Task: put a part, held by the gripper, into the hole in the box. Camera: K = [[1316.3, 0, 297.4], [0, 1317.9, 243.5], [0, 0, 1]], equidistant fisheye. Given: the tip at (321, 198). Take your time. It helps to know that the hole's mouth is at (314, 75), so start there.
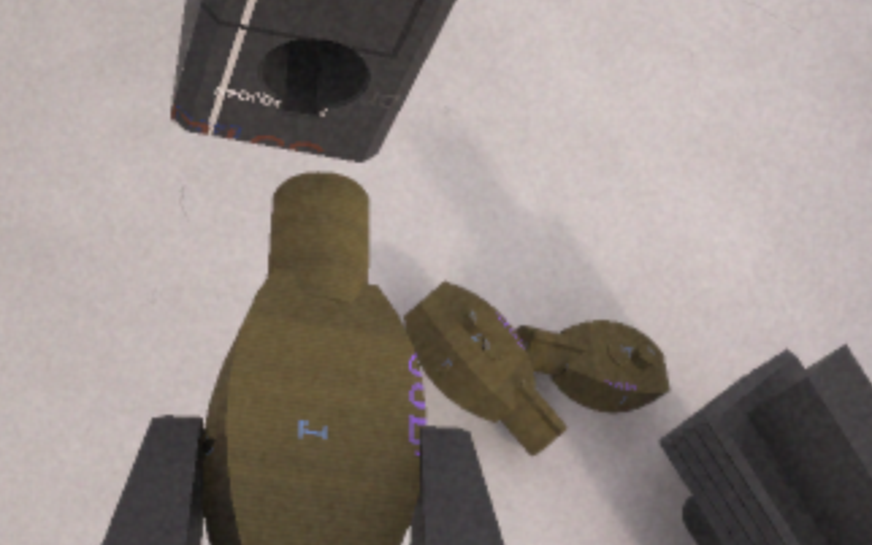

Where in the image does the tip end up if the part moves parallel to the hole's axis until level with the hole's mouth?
(326, 88)
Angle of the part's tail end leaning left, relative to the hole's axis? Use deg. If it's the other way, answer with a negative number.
0
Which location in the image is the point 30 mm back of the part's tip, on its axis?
(308, 490)
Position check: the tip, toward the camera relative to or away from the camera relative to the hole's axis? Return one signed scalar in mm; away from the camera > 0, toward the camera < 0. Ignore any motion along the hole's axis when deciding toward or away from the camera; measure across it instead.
2
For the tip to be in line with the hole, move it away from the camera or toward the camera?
toward
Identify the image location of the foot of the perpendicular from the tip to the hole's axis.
(308, 186)
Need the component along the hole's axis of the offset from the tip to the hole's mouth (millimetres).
14 mm
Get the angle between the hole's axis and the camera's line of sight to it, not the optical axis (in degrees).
51°
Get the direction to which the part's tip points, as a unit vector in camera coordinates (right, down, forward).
[0.05, -0.85, 0.53]
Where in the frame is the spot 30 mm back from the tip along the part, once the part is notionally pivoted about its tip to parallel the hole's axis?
(308, 490)
